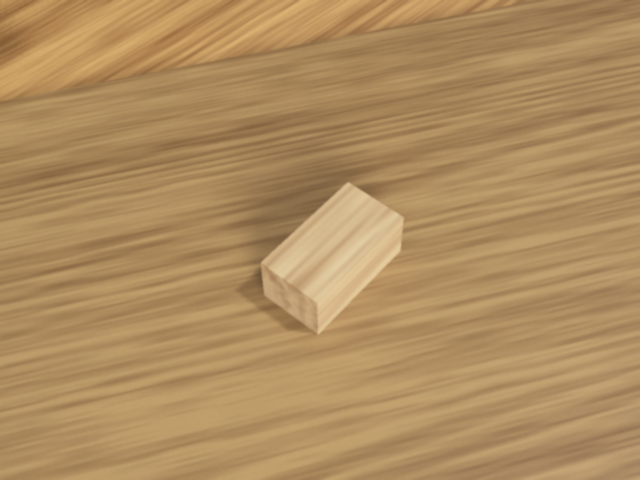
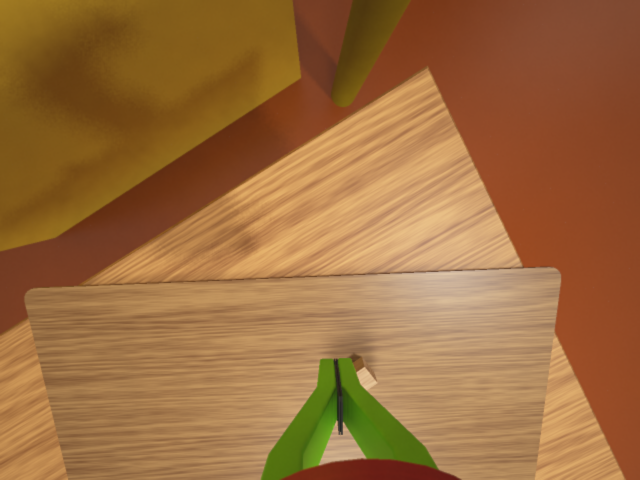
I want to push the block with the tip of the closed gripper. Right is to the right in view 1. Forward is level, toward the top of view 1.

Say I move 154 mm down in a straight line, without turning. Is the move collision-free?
No.
